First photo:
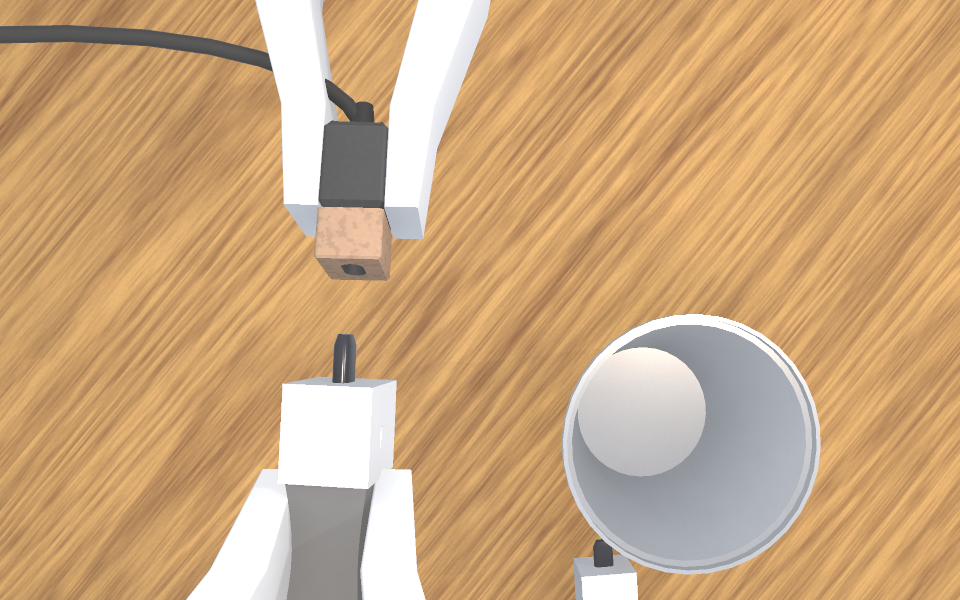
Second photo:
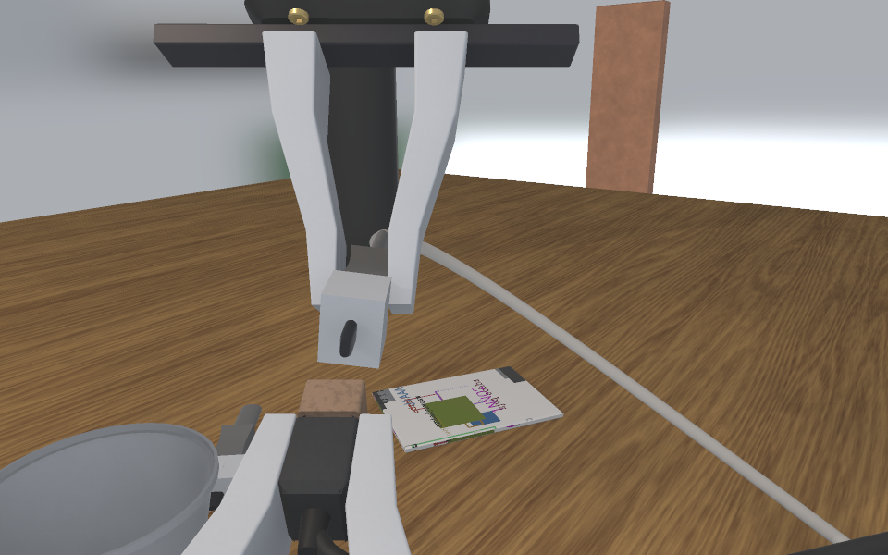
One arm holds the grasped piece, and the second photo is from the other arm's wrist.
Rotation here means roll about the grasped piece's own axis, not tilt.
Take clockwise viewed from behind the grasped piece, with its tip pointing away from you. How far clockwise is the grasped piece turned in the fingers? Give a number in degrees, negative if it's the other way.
-7
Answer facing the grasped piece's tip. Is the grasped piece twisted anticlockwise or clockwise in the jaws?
clockwise
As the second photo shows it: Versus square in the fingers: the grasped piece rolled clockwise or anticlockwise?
clockwise
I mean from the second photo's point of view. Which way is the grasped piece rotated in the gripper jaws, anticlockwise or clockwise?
clockwise
